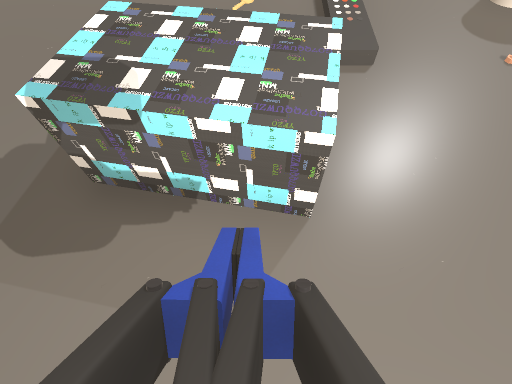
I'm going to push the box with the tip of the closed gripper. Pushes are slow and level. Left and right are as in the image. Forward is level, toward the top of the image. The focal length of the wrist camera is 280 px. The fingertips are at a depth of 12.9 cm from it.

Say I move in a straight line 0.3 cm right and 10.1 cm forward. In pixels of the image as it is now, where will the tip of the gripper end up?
(249, 101)

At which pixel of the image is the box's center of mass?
(207, 106)

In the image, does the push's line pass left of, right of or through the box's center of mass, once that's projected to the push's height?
Right of it

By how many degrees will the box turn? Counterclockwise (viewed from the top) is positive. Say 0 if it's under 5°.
16

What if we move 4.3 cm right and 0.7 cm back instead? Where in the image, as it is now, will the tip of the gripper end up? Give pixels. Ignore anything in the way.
(336, 262)

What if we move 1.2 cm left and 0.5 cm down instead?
(216, 253)

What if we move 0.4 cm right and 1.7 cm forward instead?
(249, 216)

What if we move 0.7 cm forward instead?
(241, 233)

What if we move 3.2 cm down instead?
(244, 269)

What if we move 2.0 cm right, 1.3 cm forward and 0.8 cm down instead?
(282, 229)

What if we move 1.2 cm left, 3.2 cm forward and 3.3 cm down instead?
(226, 219)

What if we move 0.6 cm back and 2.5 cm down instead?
(243, 276)
